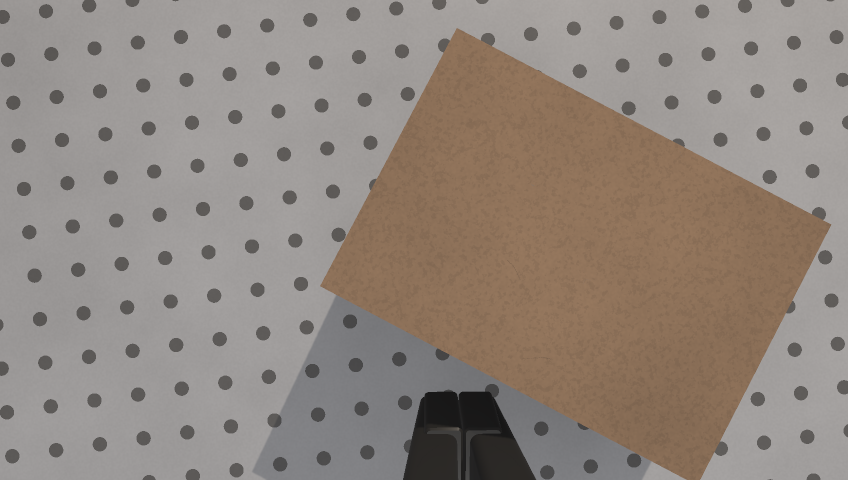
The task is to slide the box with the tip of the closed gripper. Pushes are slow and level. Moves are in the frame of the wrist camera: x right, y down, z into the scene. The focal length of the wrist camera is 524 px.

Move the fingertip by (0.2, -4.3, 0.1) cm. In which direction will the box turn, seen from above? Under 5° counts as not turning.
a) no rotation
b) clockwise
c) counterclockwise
b
